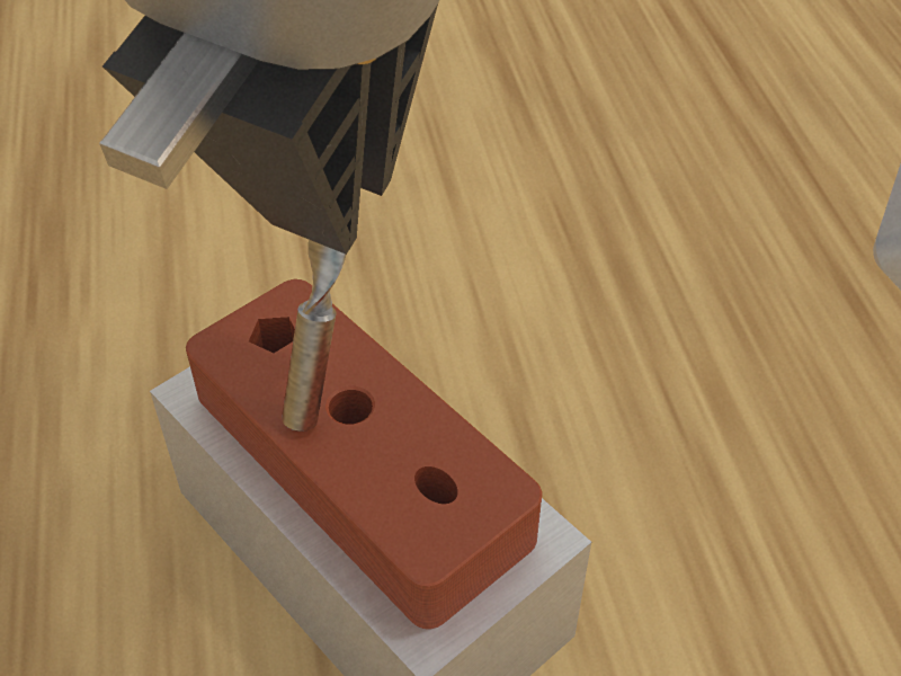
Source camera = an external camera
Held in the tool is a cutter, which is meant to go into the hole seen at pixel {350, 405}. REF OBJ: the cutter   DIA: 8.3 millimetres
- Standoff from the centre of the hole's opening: 1 mm
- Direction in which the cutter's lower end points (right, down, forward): [-0.20, 0.82, 0.54]
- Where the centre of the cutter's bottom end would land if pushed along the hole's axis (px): [299, 425]
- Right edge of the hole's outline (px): [372, 402]
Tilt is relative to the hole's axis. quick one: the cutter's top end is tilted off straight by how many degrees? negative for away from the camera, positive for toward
-13°
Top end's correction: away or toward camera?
toward
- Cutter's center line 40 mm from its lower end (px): [322, 275]
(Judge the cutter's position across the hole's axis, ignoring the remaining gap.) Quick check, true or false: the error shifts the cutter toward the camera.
True
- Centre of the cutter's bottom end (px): [299, 422]
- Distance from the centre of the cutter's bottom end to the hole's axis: 13 mm
